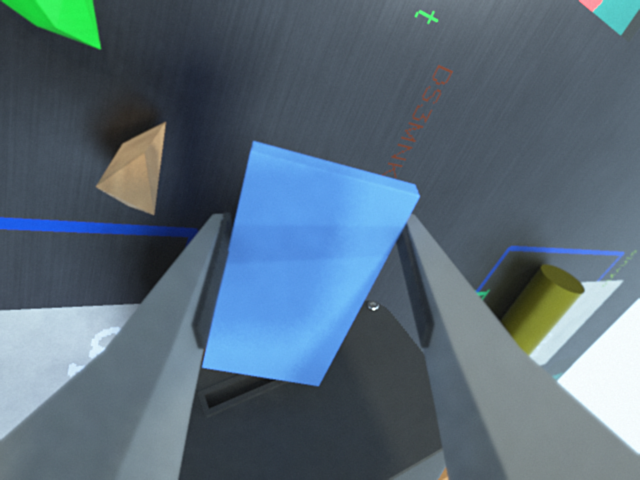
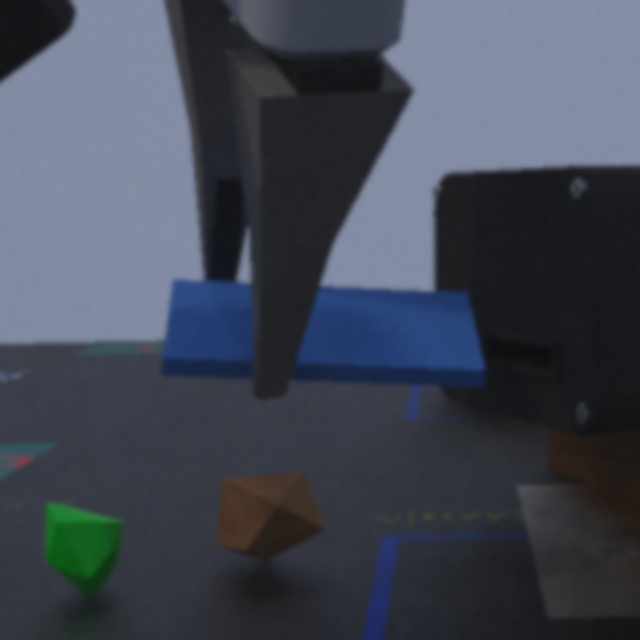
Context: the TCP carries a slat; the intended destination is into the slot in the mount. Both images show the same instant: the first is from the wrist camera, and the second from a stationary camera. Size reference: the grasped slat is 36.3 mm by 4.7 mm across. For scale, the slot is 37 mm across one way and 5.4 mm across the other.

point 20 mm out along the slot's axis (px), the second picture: (443, 358)
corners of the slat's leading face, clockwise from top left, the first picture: (205, 354), (318, 373), (318, 386), (202, 367)
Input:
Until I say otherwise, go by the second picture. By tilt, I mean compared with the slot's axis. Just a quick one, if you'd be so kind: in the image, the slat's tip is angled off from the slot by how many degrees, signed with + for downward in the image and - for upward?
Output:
+6°
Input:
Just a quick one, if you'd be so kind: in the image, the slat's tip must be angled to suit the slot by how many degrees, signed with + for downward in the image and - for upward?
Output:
-6°
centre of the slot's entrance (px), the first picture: (260, 378)
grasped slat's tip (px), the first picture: (262, 370)
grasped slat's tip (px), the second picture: (475, 338)
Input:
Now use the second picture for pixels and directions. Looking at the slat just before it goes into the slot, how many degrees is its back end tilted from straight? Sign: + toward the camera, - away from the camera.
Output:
-15°
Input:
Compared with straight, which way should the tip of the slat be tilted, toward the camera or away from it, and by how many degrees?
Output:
Away from the camera, 15°
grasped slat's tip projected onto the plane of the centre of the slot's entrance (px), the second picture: (518, 335)
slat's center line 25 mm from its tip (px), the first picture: (281, 319)
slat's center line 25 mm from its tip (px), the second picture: (373, 333)
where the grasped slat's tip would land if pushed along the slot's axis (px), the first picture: (264, 390)
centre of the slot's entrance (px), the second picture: (518, 353)
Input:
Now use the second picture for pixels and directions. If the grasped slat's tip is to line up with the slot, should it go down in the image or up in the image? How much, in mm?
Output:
4.4 mm down
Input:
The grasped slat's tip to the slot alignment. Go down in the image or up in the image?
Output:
down
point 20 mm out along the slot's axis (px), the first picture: (256, 343)
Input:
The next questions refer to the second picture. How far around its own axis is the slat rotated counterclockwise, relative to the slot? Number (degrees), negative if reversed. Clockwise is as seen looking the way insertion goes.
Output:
-27
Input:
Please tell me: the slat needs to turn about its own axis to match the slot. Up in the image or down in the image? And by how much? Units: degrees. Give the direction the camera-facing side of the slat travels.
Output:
27° up
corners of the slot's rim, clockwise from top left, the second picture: (487, 337), (552, 348), (552, 371), (487, 358)
